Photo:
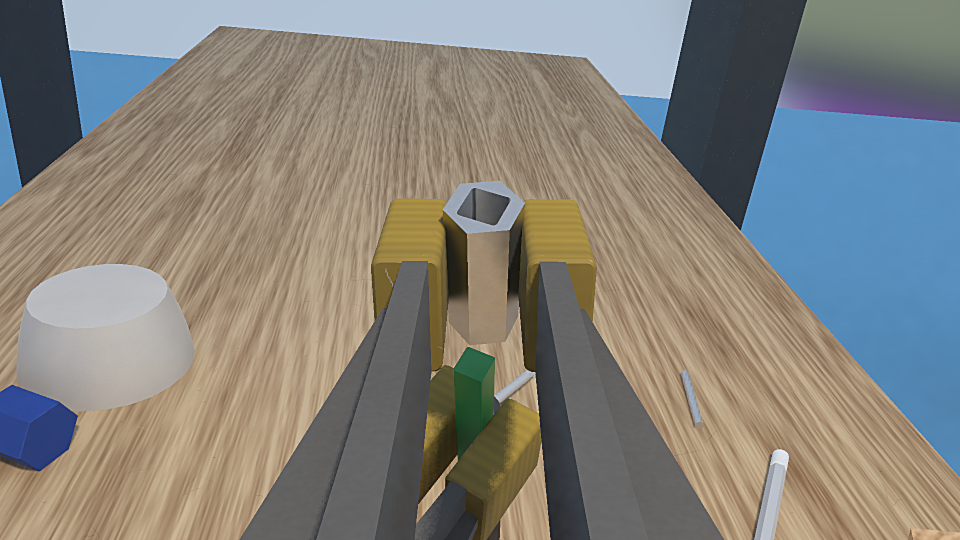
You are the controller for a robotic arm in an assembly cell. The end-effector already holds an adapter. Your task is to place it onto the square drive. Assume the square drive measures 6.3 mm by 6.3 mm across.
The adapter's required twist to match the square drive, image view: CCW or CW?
CW
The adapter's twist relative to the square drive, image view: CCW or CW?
CCW
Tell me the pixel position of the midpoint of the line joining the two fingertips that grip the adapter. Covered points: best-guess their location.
[483, 249]
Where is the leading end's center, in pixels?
[483, 320]
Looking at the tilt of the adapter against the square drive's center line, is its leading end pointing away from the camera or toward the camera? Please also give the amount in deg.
1 degree away
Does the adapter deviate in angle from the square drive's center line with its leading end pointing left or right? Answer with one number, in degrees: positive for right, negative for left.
0
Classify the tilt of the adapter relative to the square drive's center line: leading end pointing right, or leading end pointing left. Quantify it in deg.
0 degrees
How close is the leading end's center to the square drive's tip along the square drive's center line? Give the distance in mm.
12.4 mm
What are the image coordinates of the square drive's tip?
[474, 363]
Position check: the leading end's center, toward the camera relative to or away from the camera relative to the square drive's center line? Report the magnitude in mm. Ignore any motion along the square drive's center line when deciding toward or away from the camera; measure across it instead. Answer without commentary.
1.2 mm away
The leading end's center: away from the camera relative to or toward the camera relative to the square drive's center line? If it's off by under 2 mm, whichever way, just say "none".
none
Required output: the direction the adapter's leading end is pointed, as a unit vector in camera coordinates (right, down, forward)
[0.00, 0.67, 0.74]
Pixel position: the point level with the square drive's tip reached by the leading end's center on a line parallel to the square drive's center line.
[483, 358]
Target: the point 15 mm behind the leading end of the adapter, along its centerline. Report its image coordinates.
[483, 266]
